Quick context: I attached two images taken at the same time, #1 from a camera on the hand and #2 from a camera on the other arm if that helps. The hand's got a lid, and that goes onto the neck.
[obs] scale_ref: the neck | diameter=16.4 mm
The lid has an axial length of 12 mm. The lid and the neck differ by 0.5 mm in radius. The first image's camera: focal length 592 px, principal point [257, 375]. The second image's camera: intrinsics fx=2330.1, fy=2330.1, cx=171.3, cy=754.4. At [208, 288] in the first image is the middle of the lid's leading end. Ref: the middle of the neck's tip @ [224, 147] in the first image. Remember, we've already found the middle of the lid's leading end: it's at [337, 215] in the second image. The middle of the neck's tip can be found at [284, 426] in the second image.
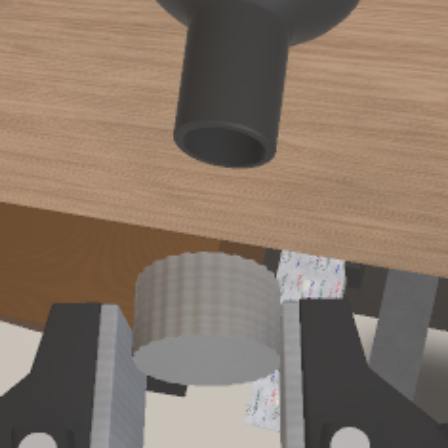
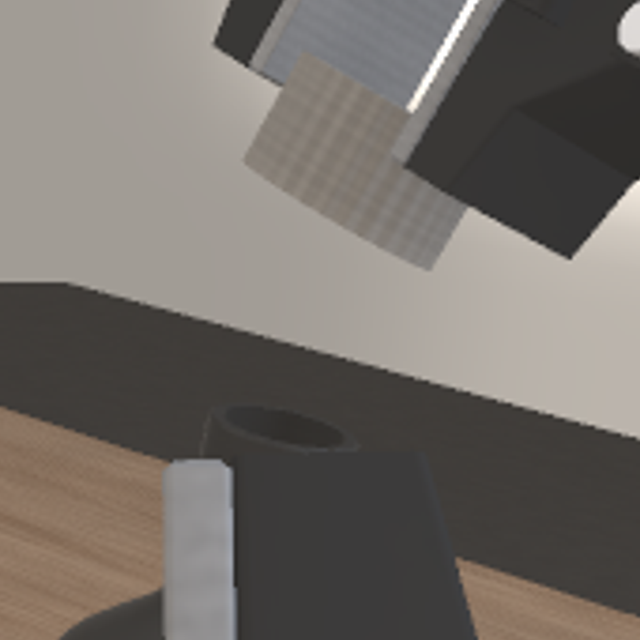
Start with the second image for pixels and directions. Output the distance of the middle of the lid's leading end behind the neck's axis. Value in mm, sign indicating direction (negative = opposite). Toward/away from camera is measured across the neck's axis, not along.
-0.2
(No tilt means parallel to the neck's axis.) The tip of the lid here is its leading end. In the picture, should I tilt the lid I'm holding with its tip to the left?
No
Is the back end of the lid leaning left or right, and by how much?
Right, 17°
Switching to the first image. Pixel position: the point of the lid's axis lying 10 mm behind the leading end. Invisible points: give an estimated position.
[207, 348]
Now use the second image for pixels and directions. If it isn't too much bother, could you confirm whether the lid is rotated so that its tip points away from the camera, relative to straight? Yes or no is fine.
No
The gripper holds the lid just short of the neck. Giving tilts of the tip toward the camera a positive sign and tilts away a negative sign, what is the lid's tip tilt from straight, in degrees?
+5°
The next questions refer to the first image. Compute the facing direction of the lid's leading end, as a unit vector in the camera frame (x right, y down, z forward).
[-0.01, -0.95, 0.33]
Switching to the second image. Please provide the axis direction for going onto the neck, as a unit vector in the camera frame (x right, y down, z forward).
[-0.20, 0.90, 0.38]
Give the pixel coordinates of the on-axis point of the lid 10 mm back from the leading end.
[387, 127]
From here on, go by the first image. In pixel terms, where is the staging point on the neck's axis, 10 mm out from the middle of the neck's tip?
[216, 209]
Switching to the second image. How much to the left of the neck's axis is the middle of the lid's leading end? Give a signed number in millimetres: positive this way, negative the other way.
-0.4
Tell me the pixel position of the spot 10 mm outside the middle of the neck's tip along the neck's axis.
[305, 334]
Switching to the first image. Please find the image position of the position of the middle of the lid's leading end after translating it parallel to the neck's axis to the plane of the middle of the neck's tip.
[227, 147]
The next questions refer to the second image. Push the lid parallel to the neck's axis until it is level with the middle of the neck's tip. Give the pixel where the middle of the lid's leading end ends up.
[288, 427]
